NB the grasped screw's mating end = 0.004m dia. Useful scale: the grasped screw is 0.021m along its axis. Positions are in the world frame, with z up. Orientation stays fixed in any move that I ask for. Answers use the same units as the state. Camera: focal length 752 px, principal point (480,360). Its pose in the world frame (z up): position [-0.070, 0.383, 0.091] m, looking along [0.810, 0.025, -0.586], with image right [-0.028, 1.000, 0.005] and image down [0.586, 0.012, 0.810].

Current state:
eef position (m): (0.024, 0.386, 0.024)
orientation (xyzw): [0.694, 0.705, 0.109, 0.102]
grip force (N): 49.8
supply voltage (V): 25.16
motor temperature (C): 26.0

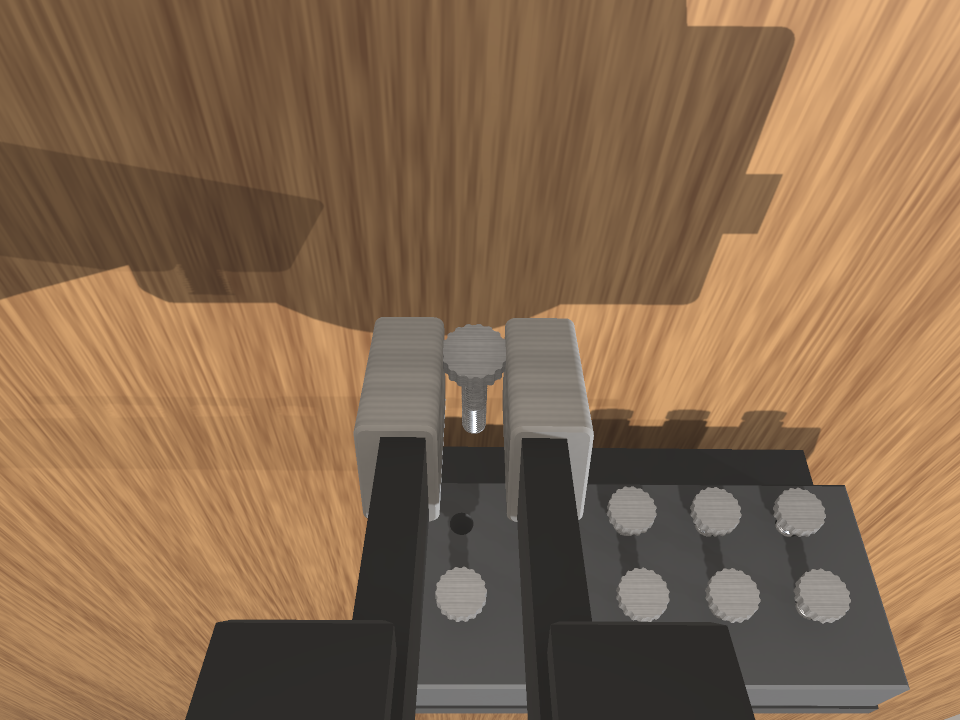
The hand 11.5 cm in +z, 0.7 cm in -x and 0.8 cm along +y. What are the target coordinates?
(0.017, 0.394, 0.139)

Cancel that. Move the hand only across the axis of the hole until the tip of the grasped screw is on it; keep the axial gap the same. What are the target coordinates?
(0.024, 0.384, 0.024)

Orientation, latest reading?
[0.694, 0.705, 0.109, 0.102]
